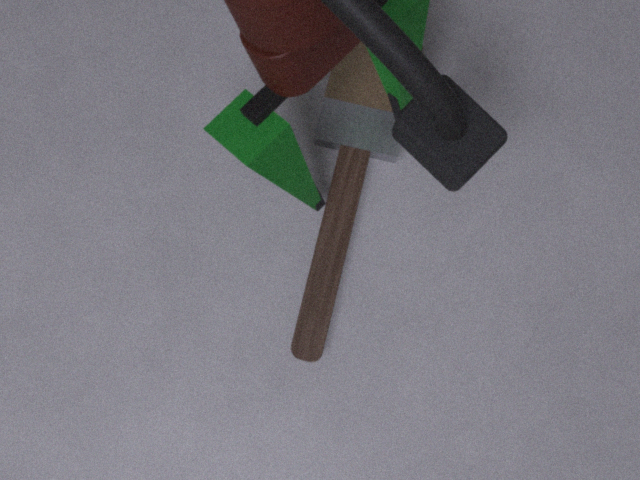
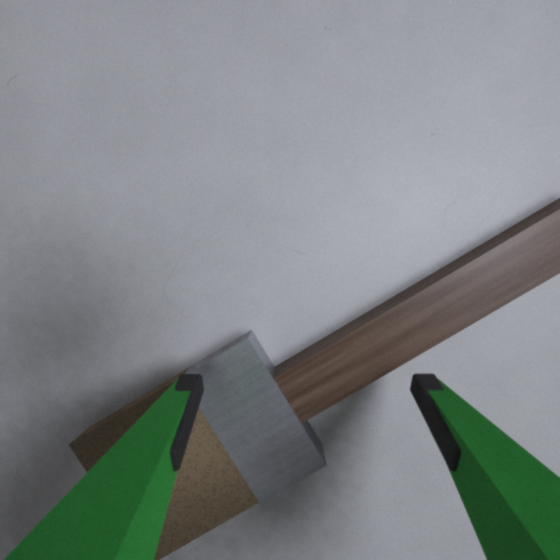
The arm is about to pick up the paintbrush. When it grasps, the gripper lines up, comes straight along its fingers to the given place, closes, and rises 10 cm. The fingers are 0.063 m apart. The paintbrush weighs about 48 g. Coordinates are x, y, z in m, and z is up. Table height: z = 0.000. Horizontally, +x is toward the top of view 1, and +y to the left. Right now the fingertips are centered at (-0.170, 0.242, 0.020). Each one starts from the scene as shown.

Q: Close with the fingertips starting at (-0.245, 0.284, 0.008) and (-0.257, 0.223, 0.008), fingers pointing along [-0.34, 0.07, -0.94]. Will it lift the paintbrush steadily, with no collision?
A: Yes.

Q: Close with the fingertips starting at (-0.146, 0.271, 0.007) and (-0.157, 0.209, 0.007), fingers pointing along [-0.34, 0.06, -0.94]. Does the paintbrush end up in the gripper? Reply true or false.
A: true

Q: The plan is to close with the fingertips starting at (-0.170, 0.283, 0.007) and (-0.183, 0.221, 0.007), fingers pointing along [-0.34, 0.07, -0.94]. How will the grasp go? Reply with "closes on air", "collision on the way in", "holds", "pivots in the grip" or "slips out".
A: holds

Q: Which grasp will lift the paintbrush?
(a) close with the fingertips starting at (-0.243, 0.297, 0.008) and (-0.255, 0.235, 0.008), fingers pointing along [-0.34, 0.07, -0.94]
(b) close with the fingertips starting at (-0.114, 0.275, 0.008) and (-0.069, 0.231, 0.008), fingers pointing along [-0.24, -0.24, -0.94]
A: (a)

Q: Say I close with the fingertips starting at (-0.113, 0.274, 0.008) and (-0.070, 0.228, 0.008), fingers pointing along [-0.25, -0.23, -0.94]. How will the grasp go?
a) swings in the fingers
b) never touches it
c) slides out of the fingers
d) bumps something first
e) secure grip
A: c

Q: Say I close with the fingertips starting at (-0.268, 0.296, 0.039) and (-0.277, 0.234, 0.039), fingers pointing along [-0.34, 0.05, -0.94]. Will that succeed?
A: No.

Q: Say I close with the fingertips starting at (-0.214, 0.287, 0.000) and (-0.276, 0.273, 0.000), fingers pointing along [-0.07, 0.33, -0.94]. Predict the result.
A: A finger hits the paintbrush on the way in.

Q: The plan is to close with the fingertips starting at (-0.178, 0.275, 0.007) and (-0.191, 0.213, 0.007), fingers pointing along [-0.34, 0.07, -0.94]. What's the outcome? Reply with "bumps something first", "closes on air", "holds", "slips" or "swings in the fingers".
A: holds
